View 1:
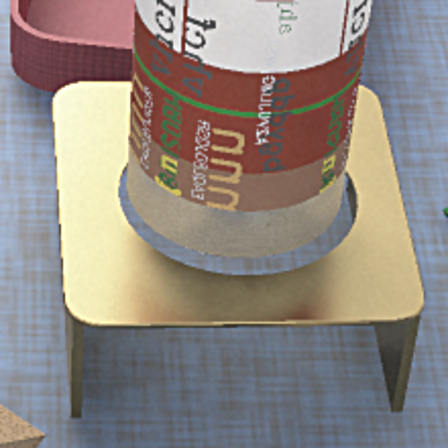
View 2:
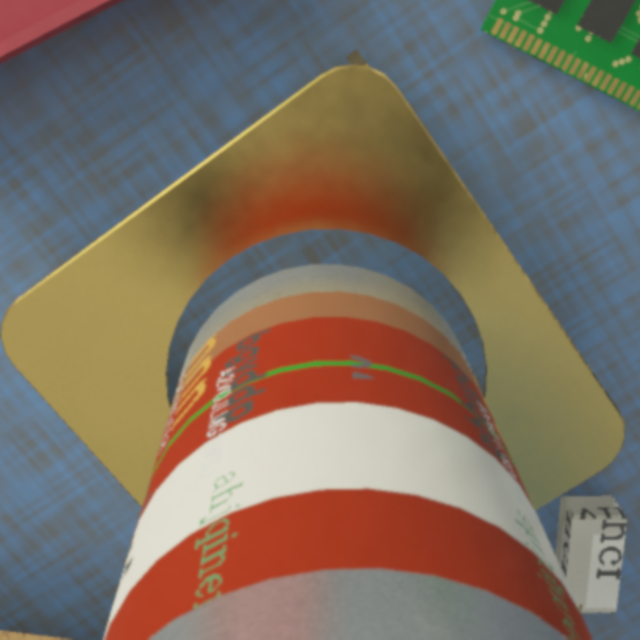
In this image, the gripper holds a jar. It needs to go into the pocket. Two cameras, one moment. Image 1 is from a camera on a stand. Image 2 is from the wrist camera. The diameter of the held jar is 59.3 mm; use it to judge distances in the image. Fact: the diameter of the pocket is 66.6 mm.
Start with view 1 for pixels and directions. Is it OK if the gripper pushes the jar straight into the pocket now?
Yes. It's lined up and straight, so guide it straight in.
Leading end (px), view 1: (233, 191)
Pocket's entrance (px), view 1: (238, 194)
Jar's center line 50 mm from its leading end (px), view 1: (248, 39)
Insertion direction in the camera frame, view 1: [-0.06, 0.65, 0.76]
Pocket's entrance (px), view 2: (326, 383)
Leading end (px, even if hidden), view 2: (324, 398)
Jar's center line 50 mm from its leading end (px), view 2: (334, 545)
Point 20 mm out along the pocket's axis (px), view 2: (329, 429)
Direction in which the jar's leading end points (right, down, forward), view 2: [-0.01, -0.31, 0.95]
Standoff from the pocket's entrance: 2.4 mm
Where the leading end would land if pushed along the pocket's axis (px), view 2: (324, 393)
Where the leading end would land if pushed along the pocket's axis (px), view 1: (233, 198)
